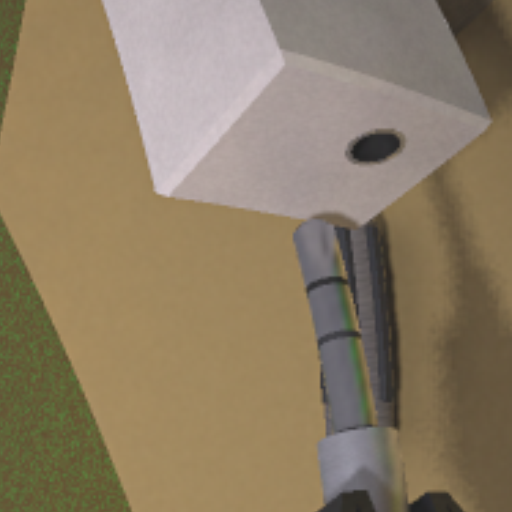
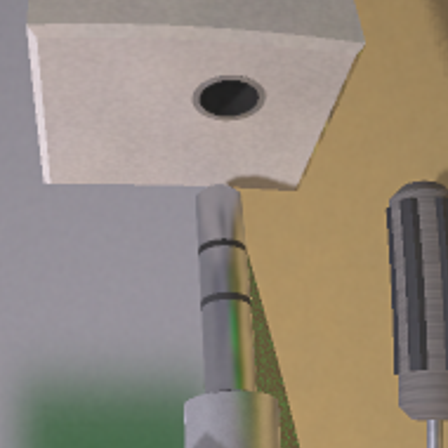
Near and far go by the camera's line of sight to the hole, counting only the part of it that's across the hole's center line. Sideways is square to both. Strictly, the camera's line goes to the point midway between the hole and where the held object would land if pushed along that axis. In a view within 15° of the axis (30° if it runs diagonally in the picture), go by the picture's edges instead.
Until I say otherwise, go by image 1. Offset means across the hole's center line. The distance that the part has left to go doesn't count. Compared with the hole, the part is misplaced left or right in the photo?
Left
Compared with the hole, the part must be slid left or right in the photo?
Right
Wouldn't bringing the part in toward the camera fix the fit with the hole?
Yes
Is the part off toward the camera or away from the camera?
away from the camera
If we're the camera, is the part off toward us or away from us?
away from us
